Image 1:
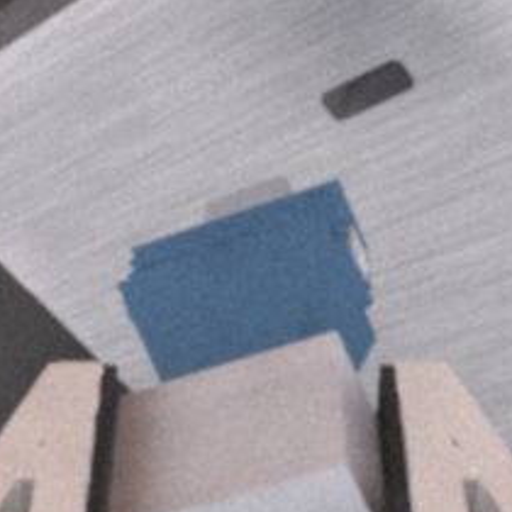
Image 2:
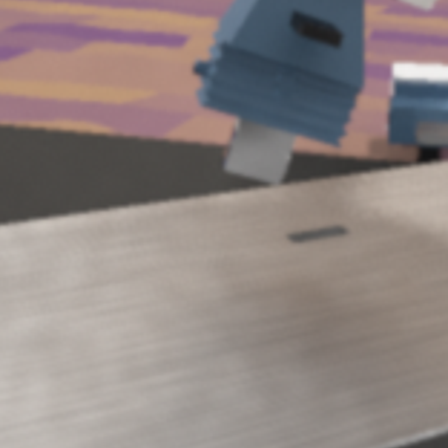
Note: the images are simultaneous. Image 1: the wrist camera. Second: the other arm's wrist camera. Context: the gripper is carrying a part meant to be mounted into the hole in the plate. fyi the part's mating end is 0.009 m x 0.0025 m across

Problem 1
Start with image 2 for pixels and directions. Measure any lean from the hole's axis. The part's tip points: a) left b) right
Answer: a
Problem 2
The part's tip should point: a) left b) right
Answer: b
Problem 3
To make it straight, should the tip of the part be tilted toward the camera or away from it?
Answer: The tip should be tilted 3° away from the camera.
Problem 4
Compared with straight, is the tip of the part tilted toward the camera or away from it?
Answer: The tip is tilted 3° toward the camera.
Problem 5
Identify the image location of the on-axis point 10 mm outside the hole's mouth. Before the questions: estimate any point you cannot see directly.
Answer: x=320, y=172
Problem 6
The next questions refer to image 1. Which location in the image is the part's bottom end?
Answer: x=248, y=197
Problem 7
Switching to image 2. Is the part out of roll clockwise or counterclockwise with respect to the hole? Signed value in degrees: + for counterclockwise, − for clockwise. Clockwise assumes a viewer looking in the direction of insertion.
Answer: -16
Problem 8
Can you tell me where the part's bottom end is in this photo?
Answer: x=250, y=174
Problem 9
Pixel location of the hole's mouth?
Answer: x=318, y=234
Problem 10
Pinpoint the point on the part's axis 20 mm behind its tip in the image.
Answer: x=293, y=41
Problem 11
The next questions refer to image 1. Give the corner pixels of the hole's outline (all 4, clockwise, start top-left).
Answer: x=315, y=96, x=397, y=56, x=419, y=85, x=337, y=124
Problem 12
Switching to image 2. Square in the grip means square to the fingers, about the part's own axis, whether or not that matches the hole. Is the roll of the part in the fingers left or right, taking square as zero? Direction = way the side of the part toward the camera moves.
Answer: right
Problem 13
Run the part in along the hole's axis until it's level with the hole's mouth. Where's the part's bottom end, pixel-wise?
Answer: x=251, y=244
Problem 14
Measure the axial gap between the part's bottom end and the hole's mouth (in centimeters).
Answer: 1.1 cm
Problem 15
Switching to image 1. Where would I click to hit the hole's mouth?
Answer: x=366, y=91
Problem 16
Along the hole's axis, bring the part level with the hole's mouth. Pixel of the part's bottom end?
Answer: x=278, y=130
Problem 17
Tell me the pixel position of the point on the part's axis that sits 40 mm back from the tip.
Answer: x=248, y=488
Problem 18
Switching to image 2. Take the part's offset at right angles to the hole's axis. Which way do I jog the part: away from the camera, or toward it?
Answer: away
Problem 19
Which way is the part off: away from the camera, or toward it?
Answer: toward
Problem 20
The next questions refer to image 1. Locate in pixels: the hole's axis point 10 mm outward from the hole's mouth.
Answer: x=342, y=153
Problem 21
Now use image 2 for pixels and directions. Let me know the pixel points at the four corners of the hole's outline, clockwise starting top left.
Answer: x=283, y=234, x=341, y=225, x=352, y=233, x=294, y=243
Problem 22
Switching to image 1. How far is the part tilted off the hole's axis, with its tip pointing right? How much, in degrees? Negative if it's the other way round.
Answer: -14
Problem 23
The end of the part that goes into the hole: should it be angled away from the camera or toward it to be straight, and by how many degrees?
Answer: Toward the camera, 12°
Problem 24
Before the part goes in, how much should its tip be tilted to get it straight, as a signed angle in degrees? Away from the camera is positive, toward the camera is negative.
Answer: -12°
